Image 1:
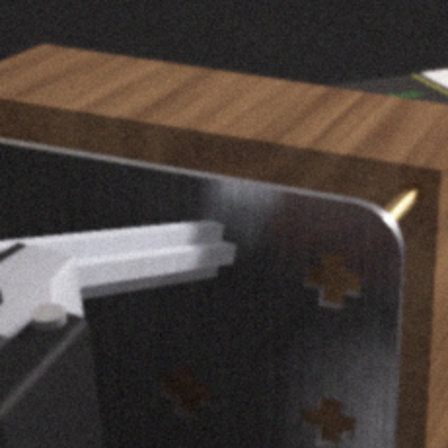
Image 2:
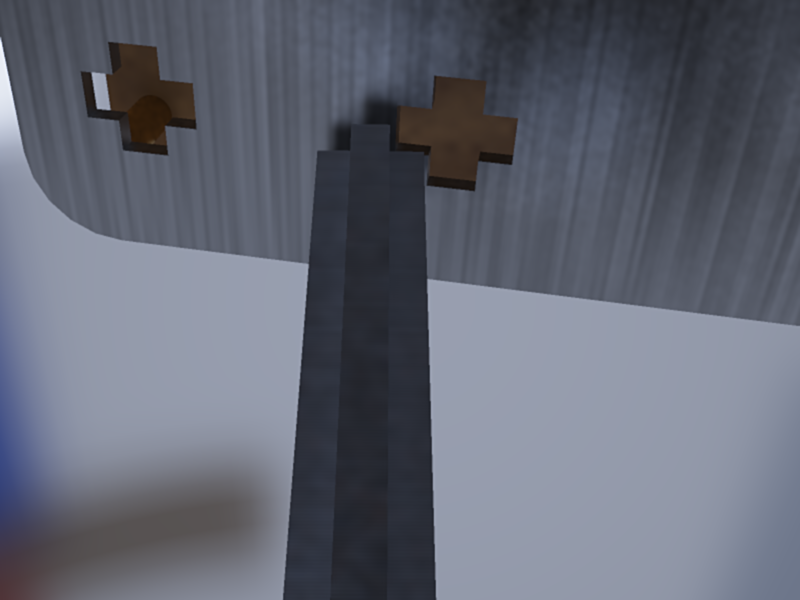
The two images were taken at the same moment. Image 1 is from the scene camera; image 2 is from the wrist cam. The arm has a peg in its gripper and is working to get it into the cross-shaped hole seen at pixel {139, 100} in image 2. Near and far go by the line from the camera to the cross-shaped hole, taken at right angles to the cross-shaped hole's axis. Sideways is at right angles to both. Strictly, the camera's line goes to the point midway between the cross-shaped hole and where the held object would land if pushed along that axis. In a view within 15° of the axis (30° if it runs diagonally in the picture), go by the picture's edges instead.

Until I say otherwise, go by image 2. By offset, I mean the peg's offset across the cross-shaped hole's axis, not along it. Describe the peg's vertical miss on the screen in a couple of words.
Too far down
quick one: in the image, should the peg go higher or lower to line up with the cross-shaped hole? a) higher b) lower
a
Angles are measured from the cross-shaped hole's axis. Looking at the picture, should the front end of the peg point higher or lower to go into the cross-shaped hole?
lower
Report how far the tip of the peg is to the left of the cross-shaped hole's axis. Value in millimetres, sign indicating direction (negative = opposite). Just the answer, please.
-24.5
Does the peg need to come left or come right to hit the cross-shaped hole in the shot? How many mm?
Left, 24.5 mm
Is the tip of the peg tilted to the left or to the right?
The tip is tilted to the left.
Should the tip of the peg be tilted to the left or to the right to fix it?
The tip should be tilted to the right.
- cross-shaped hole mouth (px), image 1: (331, 280)
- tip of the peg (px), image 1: (212, 248)
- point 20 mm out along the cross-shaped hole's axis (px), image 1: (290, 326)
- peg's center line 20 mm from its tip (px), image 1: (148, 257)
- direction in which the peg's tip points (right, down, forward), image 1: [0.39, -0.03, 0.92]
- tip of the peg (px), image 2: (370, 164)
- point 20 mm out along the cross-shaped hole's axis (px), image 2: (48, 190)
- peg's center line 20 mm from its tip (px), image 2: (366, 323)
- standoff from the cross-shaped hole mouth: 2.0 mm
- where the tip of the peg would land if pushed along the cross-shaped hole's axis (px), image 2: (374, 156)
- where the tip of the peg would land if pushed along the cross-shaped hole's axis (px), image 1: (217, 244)
